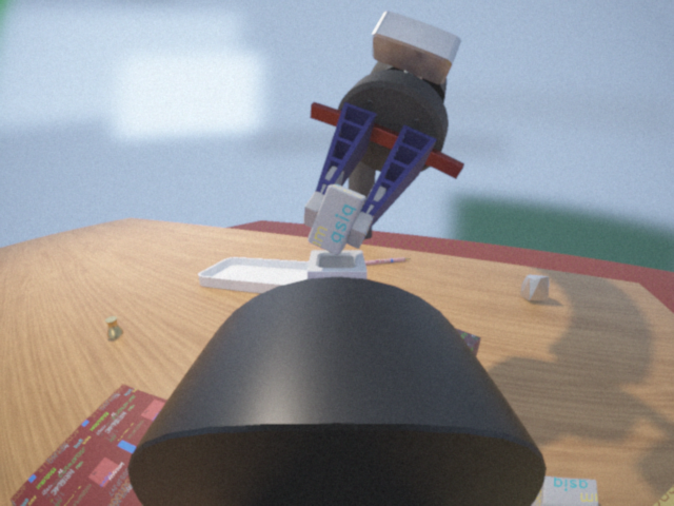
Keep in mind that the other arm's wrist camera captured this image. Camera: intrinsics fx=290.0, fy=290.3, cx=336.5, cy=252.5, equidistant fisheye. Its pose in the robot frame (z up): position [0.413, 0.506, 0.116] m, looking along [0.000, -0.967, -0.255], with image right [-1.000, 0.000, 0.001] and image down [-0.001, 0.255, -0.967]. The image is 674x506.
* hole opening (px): [337, 259]
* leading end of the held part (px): [326, 244]
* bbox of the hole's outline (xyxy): [317, 253, 356, 267]
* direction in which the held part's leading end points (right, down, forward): [-0.37, 0.87, 0.32]
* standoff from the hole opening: 8 mm
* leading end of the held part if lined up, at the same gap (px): [337, 245]
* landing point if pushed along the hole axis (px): [326, 259]

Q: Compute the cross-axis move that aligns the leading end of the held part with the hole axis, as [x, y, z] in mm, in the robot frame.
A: [-5.7, 0.8, -0.1]

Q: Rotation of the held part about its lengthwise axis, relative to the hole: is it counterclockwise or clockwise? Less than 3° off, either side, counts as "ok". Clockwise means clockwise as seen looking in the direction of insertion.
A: clockwise

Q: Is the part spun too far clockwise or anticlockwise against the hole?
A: clockwise

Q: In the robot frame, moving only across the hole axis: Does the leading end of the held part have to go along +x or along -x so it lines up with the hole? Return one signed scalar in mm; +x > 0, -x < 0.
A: -6

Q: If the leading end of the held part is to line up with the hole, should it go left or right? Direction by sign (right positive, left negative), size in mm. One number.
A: 6

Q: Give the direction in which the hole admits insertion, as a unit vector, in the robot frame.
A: [0.00, -0.10, -0.99]

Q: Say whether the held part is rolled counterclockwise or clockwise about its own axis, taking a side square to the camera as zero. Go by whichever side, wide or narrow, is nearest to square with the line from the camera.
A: clockwise

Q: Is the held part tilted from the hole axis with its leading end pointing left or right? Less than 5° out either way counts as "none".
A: left

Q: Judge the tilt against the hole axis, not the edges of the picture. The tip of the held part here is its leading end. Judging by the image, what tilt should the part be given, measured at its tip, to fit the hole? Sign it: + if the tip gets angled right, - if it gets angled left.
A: 22°
